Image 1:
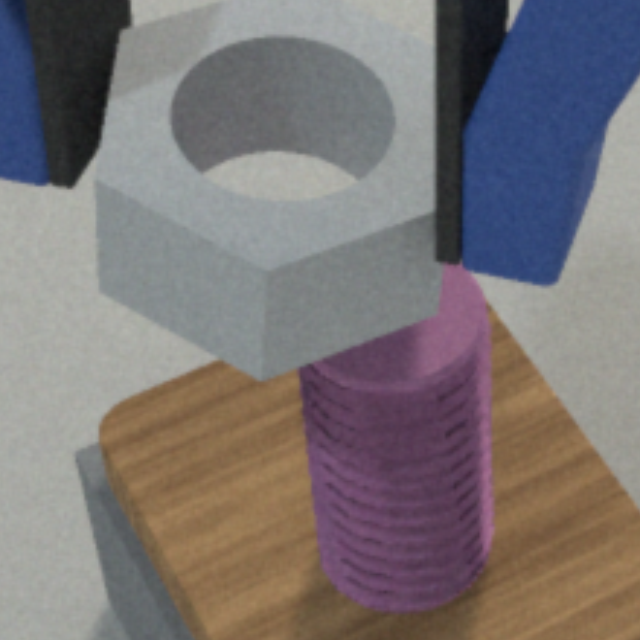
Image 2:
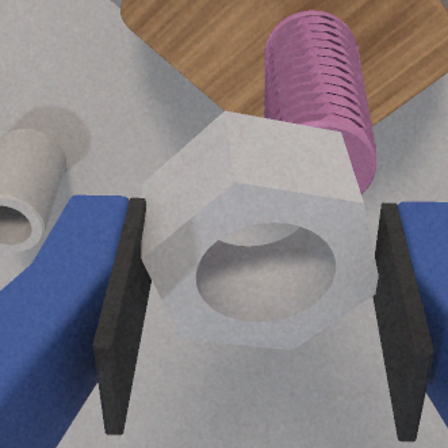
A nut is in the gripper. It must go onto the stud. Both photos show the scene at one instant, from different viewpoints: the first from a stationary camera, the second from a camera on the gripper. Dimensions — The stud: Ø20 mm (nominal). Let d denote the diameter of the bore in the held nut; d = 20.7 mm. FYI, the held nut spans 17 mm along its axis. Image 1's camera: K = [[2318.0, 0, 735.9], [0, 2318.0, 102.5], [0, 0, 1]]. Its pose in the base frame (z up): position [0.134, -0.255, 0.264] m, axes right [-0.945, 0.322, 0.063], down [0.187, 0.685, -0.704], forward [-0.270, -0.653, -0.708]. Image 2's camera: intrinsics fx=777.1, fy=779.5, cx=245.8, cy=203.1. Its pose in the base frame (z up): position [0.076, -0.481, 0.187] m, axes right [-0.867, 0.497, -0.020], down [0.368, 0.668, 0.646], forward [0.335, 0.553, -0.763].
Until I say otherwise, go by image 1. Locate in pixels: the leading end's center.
x=277, y=230
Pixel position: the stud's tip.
x=391, y=311
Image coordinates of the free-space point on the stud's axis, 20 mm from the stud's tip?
x=382, y=176
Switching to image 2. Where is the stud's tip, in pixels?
x=320, y=170
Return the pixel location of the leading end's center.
x=254, y=200
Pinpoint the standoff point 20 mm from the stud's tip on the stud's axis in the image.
x=327, y=250
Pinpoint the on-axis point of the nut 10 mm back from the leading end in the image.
x=261, y=242
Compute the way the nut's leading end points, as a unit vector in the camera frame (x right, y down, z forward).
[-0.10, -0.65, 0.75]
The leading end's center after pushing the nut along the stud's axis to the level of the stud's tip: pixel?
x=254, y=167
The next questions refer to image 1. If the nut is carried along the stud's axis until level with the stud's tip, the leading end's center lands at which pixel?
x=284, y=287
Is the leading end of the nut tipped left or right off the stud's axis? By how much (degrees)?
6° left
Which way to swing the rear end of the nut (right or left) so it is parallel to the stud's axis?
left
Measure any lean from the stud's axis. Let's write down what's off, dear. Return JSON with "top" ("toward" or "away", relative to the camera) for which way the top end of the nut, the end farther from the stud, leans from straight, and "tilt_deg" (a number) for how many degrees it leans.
{"top": "toward", "tilt_deg": 3}
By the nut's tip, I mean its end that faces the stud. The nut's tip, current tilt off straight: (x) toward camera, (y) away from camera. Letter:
y
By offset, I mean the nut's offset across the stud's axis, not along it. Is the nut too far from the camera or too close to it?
Too far from the camera, by 4.6 mm.
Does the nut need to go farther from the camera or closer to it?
Closer to the camera, by 4.6 mm.
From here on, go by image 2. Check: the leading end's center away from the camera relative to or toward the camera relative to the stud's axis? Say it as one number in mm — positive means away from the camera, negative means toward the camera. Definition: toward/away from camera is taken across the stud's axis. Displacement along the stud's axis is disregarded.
-1.1
